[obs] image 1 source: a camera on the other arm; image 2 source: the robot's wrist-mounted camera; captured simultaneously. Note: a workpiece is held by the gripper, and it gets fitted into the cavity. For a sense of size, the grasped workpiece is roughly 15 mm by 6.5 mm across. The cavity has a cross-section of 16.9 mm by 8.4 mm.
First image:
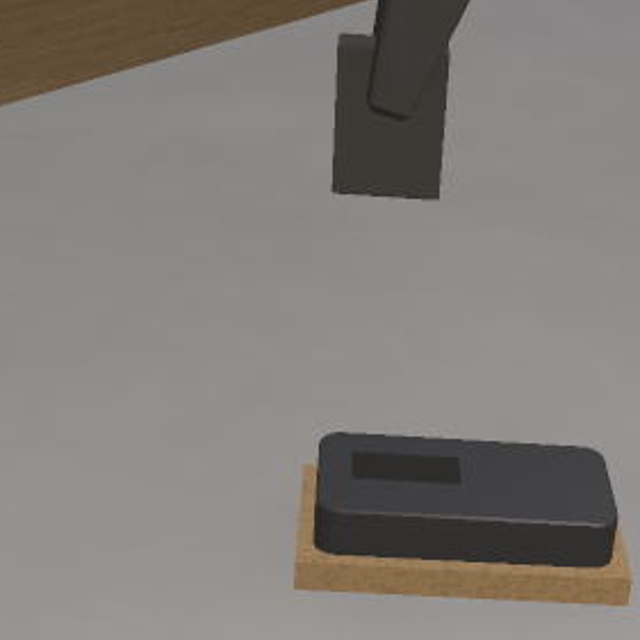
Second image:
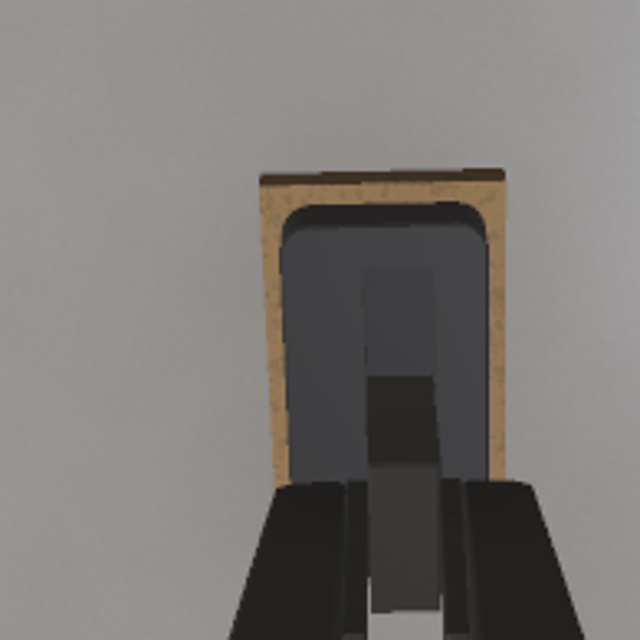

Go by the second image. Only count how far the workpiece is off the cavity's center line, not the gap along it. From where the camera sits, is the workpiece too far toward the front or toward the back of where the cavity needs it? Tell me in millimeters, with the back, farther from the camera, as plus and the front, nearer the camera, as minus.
-6 mm
